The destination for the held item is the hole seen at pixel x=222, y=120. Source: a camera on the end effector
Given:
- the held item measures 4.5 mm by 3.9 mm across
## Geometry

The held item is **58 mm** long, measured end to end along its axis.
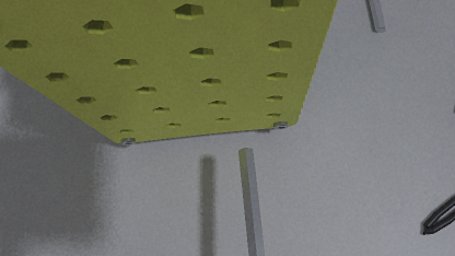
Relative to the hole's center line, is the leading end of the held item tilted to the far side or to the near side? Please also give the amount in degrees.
Far side, 12 degrees
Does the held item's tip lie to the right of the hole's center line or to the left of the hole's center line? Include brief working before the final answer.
Leading end at [245, 150], hole at [222, 120]
Gap along the axis ≈ 11.3 mm
Pushed straight in, it lands at [242, 110]
Its miss has a component of 20.4 px right
Scale that way ≈ 3.57 px/mm
Offset = 20.4 / 3.57 = 5.7 mm
Final answer: Right
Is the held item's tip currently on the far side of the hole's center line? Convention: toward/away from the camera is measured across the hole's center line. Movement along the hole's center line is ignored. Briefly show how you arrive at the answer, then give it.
Leading end at [245, 150], hole at [222, 120]
Gap along the axis ≈ 11.3 mm
Pushed straight in, it lands at [242, 110]
Its miss has a component of 8.2 px to the near side
Scale that way ≈ 1.03 px/mm
Offset = 8.2 / 1.03 = 8.0 mm
Final answer: No
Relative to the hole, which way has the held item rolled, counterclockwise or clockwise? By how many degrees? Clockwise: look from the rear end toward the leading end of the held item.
Hard to tell from this view: somewhere between 8 degrees clockwise and 22 degrees counterclockwise. A closer look or another angle would help.
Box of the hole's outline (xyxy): [214, 117, 230, 122]
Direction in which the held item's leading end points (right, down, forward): [-0.09, -0.96, 0.26]
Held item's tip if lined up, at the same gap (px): [225, 158]
